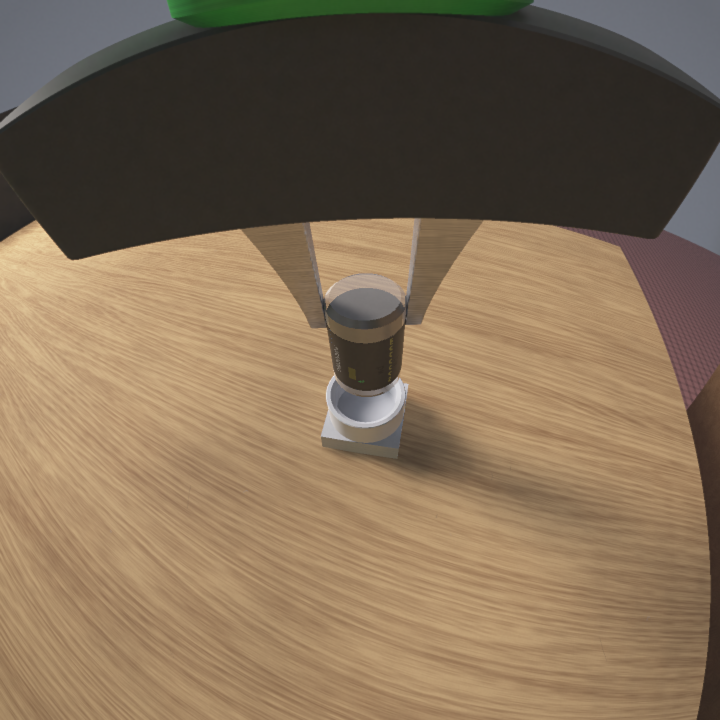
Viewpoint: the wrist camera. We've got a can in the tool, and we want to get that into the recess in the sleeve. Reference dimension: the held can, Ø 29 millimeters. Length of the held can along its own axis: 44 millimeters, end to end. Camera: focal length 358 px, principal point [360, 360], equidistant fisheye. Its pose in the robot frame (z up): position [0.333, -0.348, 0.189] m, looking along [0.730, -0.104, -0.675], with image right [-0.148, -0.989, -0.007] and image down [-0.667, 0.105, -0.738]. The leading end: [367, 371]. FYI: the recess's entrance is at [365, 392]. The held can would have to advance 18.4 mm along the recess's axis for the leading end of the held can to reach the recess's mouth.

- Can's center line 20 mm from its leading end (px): [366, 340]
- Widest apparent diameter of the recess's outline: 62 px
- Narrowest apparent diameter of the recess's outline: 52 px
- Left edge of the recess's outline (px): [334, 393]
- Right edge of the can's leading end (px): [396, 370]
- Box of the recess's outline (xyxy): [334, 368, 397, 420]
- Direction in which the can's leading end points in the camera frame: [0.04, 0.63, 0.78]
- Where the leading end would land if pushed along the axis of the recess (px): [368, 394]

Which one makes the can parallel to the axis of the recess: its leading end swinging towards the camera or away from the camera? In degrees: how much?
0°

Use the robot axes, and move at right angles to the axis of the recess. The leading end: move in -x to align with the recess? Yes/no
No

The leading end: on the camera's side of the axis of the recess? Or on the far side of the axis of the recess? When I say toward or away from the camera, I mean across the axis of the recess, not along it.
Camera's side

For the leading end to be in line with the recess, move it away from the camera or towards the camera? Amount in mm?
1.3 mm away

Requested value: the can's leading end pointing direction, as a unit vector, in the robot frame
[0.14, -0.05, -0.99]

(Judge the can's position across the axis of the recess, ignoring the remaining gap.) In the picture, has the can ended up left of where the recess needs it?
No

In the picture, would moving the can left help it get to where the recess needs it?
Yes

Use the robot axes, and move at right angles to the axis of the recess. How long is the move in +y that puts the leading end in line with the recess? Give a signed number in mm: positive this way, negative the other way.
1.0

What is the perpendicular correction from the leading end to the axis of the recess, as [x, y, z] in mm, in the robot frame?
[1.4, 1.0, 0.2]

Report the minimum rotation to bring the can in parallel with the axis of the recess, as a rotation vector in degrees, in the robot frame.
[0, 0, 0]
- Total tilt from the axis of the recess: 0°
